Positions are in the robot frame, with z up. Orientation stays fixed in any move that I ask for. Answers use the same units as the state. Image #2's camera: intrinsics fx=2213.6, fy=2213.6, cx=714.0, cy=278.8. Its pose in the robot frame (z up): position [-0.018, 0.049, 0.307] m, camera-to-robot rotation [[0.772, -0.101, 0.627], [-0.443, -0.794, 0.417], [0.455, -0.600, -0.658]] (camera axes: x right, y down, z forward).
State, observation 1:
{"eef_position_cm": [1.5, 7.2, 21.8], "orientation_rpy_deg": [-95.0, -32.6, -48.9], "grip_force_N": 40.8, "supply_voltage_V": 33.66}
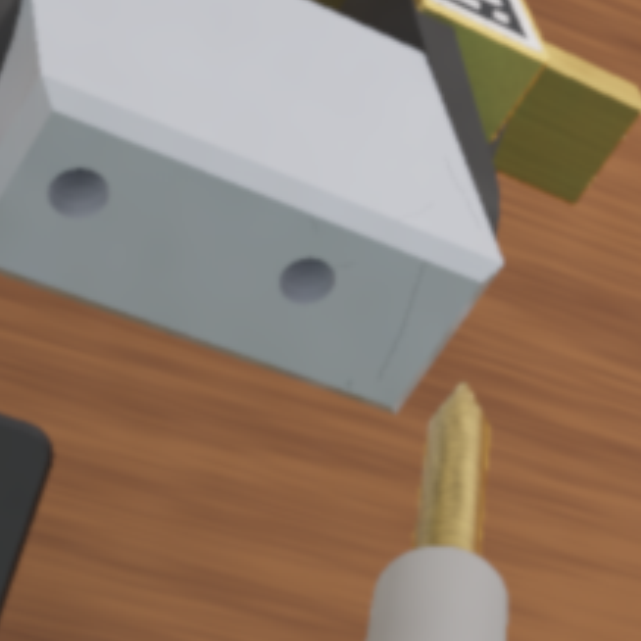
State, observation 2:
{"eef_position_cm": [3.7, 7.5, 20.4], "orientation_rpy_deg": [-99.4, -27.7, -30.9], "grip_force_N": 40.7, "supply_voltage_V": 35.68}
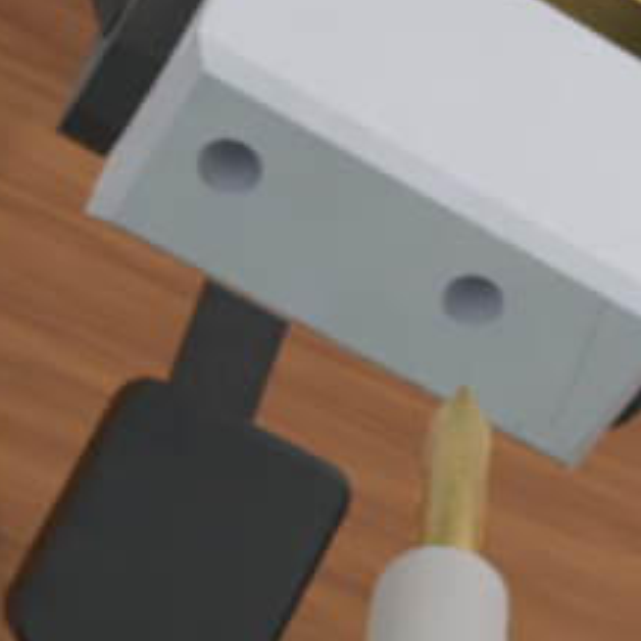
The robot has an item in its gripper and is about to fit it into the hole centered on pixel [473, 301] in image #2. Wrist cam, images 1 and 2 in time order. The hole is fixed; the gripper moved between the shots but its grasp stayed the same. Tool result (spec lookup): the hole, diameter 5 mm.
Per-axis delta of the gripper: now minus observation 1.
[2.2, 0.3, -1.4]

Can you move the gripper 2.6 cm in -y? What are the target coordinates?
[3.7, 4.9, 20.4]
